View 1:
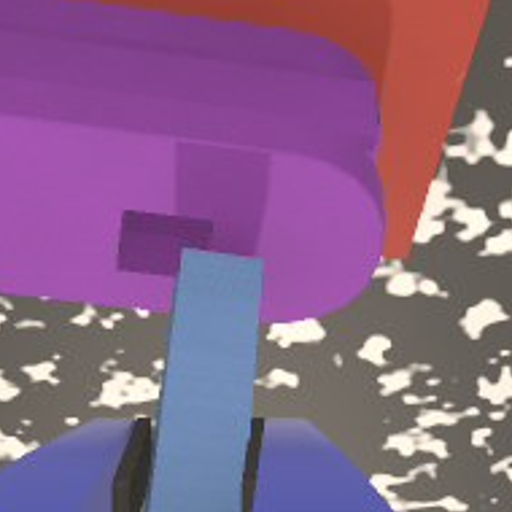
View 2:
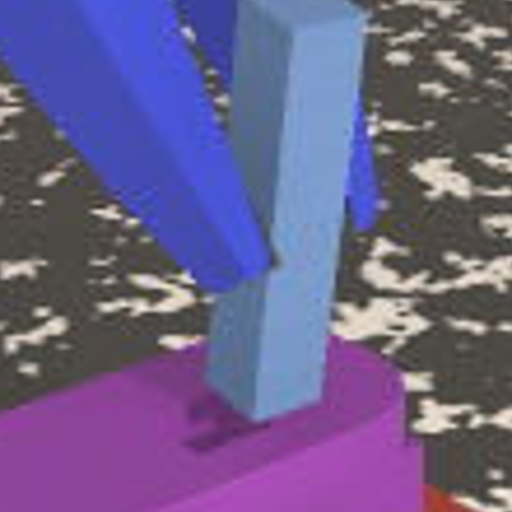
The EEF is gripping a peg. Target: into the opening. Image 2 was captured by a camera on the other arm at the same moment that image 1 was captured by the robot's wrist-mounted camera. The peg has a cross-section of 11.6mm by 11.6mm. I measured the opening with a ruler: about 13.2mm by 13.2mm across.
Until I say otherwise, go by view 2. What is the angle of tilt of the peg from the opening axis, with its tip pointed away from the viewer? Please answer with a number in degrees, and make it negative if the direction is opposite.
+8
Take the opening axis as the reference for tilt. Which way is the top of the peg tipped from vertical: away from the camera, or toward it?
toward
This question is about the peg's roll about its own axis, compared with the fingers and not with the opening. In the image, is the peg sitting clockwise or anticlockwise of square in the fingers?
clockwise
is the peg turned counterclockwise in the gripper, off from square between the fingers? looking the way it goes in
no
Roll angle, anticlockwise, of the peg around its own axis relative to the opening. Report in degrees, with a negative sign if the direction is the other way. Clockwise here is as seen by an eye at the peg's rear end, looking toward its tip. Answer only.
-3
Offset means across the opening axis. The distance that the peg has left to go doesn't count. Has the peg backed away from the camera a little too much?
Yes
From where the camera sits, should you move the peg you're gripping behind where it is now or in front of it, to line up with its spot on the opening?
In front
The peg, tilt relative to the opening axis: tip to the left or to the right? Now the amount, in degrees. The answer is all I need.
Left, 6°
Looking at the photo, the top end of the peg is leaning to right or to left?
right
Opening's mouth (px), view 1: (164, 245)
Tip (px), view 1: (217, 274)
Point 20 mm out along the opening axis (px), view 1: (146, 360)
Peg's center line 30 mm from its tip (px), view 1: (195, 480)
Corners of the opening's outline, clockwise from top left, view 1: (122, 209), (213, 220), (203, 280), (116, 270)
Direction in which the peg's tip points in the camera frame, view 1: [0.04, -0.71, 0.71]
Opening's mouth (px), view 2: (209, 422)
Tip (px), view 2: (262, 390)
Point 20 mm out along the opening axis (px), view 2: (204, 292)
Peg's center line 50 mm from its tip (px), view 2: (296, 71)
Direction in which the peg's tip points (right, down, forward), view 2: [-0.13, 0.83, 0.54]
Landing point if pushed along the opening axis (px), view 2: (263, 407)
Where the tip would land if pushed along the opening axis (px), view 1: (218, 259)
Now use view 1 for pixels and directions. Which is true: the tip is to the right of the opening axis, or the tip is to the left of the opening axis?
Right
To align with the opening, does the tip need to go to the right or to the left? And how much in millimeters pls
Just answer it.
Left, 8 mm
